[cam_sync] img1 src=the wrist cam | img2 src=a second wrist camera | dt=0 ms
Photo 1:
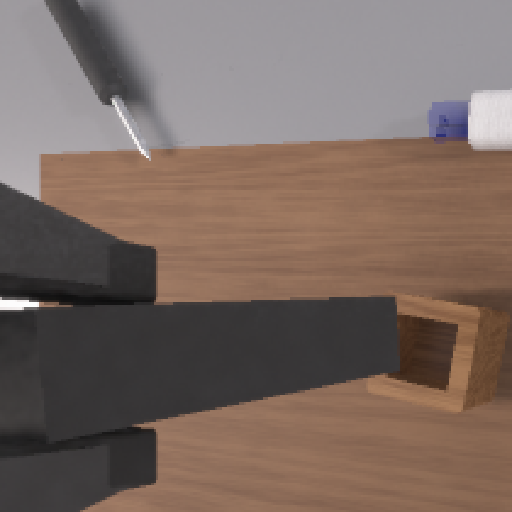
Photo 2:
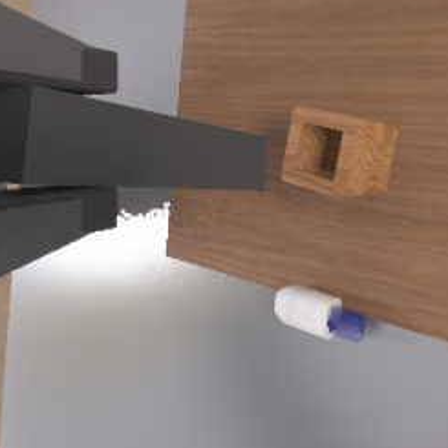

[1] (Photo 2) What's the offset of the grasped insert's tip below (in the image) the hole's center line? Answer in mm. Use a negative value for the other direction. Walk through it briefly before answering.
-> Tip at (242, 163), hole at (317, 150)
Gap along the axis ≈ 41.8 mm
Pushed straight in, it lands at (313, 163)
Its miss has a component of 12.5 px toward the bottom of the picture
Scale that way ≈ 2.43 px/mm
Offset = 12.5 / 2.43 = 5.1 mm
Answer: +5.1
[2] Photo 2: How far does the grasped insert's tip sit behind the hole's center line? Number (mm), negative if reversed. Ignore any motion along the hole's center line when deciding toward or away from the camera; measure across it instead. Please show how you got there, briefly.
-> Photo 2: tip at (242, 163), hole at (317, 150)
Photo 1: tip at (367, 334), hole at (421, 351)
Let g be the gap along the axis, d the offset away from photo 2's camera, and s the offset downward in photo 2
s ≈ 5.2 mm
In photo 2 it looks 25.4 mm out along the axis: 0.57 g + 0.82 d - 0.02 s = 25.4
In photo 1 it looks 13.0 mm out along the axis: 0.36 g - 0.93 d - 0.04 s = 13.0
Solving: g = 41.9 mm, d = 2.0 mm
Answer: +2.0
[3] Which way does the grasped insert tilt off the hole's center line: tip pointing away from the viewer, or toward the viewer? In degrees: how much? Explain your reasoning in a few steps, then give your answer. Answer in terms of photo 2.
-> Tip at (242, 163)
50 mm back along its center line: (133, 150)
If it were straight, that would be at (108, 162)
The difference has a component of 21.5 px toward the viewer
At about 2.39 px/mm, that's 21.5 / 2.39 = 9.0 mm
Its rear end leans asin(9.0 / 50) = 10° that way, so its tip points away from the viewer
Answer: away, 10 deg
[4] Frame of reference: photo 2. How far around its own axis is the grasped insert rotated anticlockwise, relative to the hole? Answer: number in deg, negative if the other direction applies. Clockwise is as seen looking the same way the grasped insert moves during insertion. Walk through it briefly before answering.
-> Across its tip, its midline runs from (240, 189) to (244, 136)
Matched to the hole, that would run from (236, 188) to (249, 137)
So it's rolled about 12° anticlockwise
Answer: +12
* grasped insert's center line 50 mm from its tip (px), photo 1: (206, 352)
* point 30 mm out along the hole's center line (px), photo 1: (380, 353)
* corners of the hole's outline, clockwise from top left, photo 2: (302, 121), (343, 131), (333, 181), (293, 169)
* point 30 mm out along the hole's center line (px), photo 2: (270, 148)
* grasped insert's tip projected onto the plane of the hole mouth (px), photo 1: (427, 334)
